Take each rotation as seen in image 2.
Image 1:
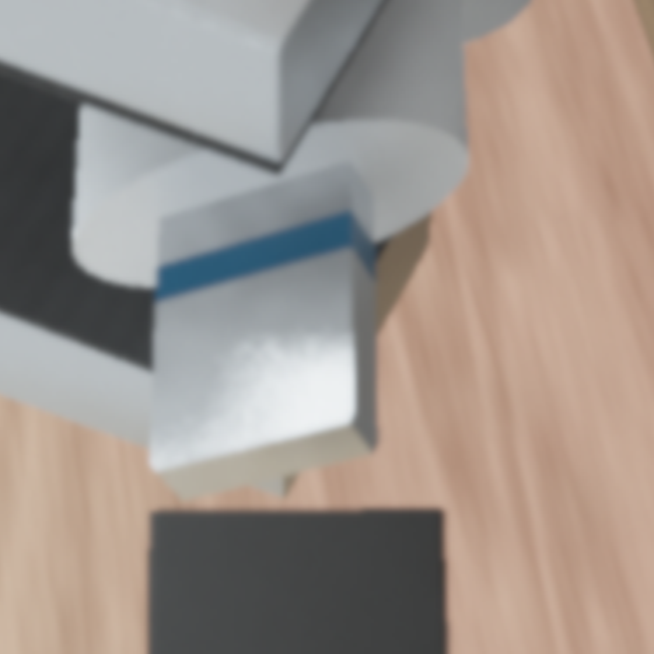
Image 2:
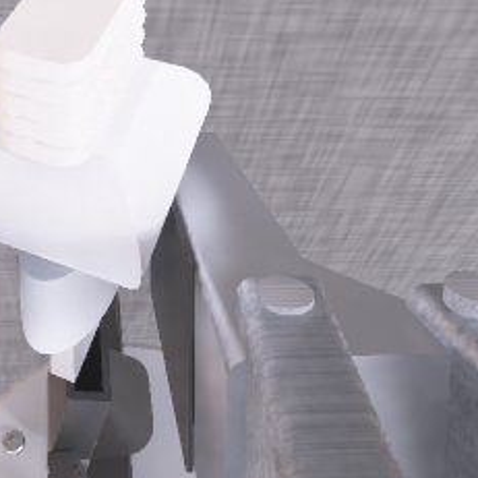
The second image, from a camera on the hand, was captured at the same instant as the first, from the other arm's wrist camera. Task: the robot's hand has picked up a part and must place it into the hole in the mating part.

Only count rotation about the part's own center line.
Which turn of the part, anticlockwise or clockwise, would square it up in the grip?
Anticlockwise
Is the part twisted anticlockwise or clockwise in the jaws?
Clockwise
